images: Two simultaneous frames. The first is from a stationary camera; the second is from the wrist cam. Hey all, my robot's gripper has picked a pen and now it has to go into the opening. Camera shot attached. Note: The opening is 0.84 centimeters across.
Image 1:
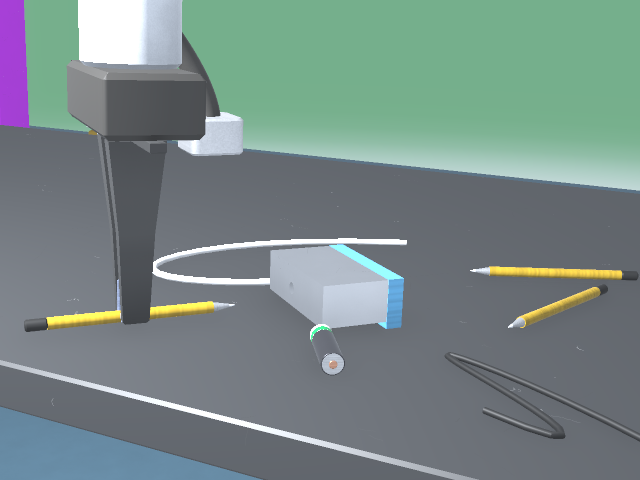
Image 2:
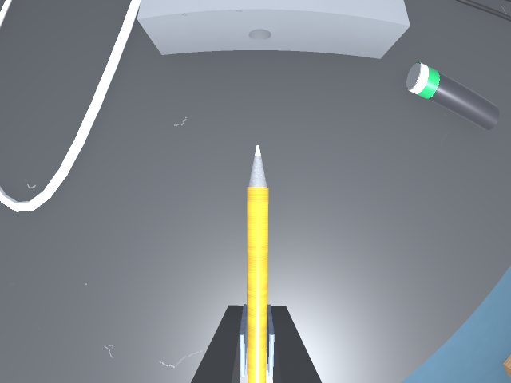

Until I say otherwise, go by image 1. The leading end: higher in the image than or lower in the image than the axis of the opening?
Lower
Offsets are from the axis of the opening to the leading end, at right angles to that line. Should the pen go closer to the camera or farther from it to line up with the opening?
Closer
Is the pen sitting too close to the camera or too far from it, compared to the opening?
Too far
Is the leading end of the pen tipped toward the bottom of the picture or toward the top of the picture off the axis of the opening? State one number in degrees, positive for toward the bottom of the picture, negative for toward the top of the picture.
0
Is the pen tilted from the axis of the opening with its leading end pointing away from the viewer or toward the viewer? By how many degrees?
0 degrees
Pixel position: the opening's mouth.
(291, 288)
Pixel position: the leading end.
(234, 304)
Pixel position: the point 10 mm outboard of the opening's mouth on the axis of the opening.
(278, 289)
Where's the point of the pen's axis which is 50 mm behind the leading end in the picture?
(162, 312)
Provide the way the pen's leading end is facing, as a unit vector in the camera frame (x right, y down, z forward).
[0.91, -0.07, 0.40]
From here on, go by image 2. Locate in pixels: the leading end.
(257, 145)
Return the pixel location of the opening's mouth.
(259, 34)
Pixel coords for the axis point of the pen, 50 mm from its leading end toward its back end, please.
(257, 279)
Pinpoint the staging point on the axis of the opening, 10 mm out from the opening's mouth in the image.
(260, 57)
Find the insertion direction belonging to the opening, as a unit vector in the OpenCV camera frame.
[0.00, -1.00, 0.01]
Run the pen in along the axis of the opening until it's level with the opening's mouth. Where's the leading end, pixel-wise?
(258, 45)
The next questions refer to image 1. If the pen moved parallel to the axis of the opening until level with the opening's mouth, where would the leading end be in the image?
(290, 299)
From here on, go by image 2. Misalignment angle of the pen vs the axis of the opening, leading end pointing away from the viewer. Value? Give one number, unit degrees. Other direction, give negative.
0
